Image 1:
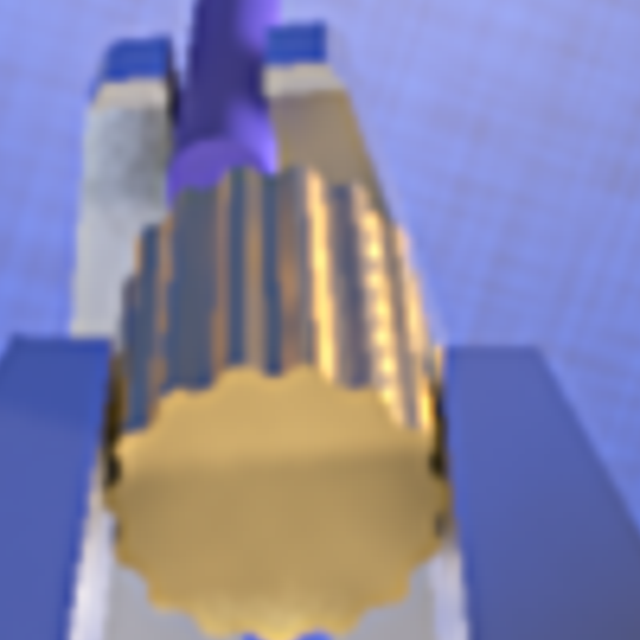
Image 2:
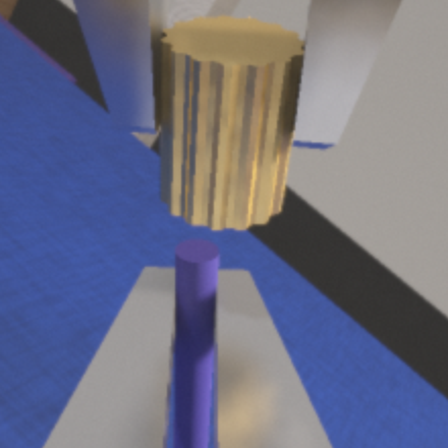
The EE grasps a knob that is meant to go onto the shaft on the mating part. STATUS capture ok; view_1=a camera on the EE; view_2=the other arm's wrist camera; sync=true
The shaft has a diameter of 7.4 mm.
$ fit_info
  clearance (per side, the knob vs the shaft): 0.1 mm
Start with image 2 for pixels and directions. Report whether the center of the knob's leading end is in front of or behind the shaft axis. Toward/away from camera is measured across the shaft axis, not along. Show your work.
Image 2: leading end at (221,195), shaft at (197,250)
Image 1: leading end at (271,296), shaft at (220,189)
Let g be the gap along the axis, d the offset away from image 2's camera, and s the offset to the right in image 2
s ≈ 3.4 mm
In image 2 it looks 8.4 mm out along the axis: 0.85 g + 0.53 d - 0.01 s = 8.4
In image 1 it looks 6.3 mm out along the axis: 0.39 g - 0.9 d - 0.17 s = 6.3
Solving: g = 11.6 mm, d = -2.6 mm
So: In front

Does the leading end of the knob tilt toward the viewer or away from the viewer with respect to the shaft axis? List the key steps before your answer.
If it were straight, the knob would be seen about 63° from end-on
It's seen about 59° from end-on
Its tail end leans 63 - 59 = 4° toward the viewer, so its leading end points away from the viewer
So: Away

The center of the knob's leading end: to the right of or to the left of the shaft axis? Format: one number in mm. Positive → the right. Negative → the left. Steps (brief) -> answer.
Leading end at (221,195), shaft at (197,250)
Gap along the axis ≈ 11.6 mm
Pushed straight on, it lands at (217,260)
Its miss has a component of 20.9 px to the right
Scale that way ≈ 6.08 px/mm
Offset = 20.9 / 6.08 = 3.4 mm
So: 3.4
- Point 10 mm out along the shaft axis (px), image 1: (214,252)
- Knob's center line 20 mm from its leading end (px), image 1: (275,478)
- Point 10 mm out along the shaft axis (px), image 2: (199,196)
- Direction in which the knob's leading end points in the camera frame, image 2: [-0.05, 0.75, 0.66]
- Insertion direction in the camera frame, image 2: [-0.03, 0.80, 0.60]
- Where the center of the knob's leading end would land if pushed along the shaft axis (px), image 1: (274,221)

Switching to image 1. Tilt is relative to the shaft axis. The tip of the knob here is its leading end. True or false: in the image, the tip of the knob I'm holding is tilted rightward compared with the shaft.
False

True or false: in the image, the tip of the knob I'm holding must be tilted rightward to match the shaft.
True

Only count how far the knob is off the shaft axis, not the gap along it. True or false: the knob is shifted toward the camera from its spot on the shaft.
False

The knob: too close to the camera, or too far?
Too far
